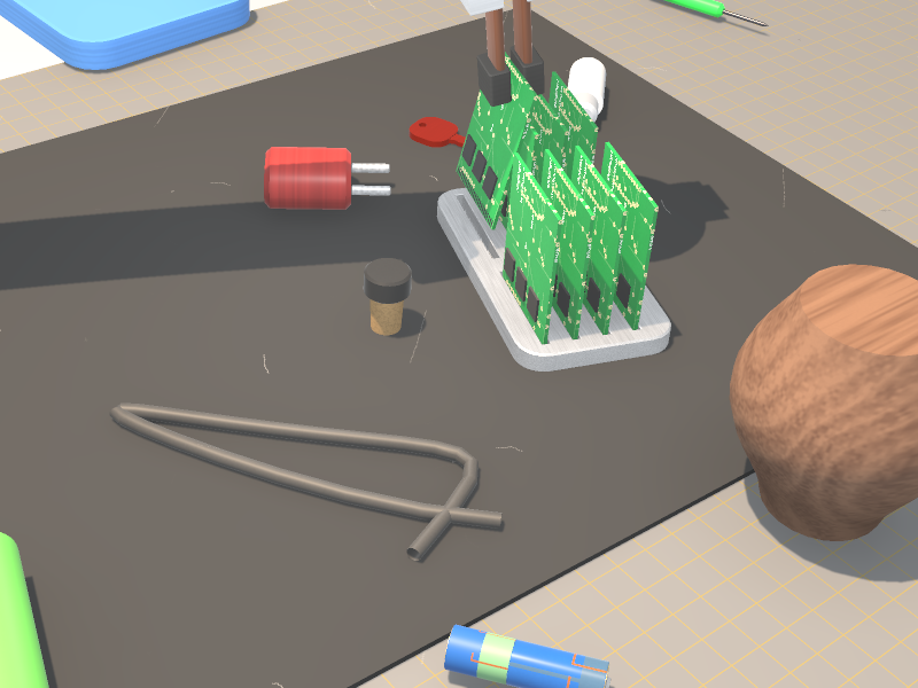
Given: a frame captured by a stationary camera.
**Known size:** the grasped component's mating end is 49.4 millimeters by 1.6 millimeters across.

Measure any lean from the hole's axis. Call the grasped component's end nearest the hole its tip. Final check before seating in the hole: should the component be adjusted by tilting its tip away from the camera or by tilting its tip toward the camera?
It should be adjusted by tilting its tip 5° away from the camera.
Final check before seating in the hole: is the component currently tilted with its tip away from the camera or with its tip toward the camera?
It is tilted with its tip 5° toward the camera.
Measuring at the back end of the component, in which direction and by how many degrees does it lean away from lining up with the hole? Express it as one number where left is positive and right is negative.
-11°
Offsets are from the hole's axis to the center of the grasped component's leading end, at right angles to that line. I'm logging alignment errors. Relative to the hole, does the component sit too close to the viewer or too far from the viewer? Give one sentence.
It sits too far from the viewer.
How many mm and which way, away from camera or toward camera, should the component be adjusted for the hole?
4 mm toward the camera.
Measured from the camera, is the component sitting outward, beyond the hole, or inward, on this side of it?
Outward
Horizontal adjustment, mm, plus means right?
2 mm
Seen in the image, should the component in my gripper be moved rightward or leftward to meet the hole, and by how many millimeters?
Rightward, 2 mm
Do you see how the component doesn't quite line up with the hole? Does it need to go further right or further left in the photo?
It needs to go further right.
